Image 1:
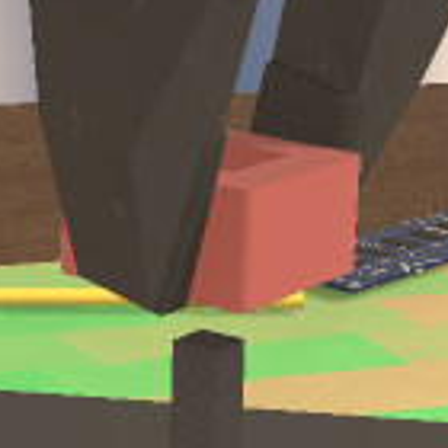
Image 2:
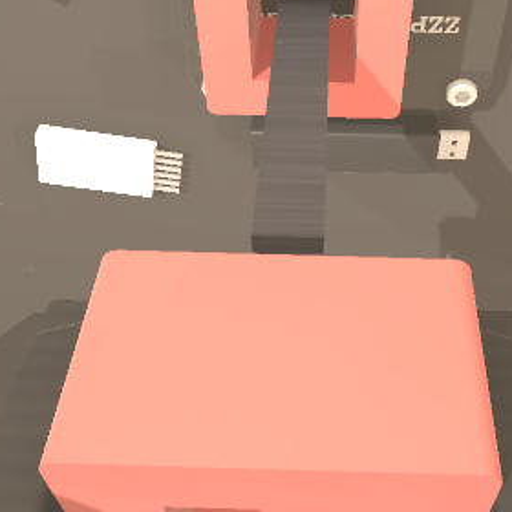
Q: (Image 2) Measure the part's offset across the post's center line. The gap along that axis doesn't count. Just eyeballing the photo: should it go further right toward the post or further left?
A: It should go further left.
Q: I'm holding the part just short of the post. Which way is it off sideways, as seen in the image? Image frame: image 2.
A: Right.
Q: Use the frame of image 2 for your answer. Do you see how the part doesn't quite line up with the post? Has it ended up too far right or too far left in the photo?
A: It's ended up too far right.
